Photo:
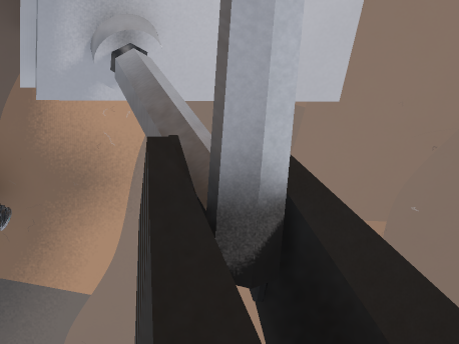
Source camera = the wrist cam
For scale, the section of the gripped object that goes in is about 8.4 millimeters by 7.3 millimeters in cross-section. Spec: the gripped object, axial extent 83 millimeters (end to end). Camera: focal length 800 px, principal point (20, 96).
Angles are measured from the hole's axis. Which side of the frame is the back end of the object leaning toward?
Right
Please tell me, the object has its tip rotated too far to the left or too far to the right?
Too far to the left.
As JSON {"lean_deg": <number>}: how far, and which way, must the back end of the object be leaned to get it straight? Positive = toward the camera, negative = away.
{"lean_deg": -14}
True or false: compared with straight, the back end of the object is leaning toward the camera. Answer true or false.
true
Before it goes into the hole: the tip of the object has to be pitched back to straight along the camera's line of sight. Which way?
Toward the lens
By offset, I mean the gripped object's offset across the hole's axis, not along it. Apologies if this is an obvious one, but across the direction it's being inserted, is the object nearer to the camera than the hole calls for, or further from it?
nearer
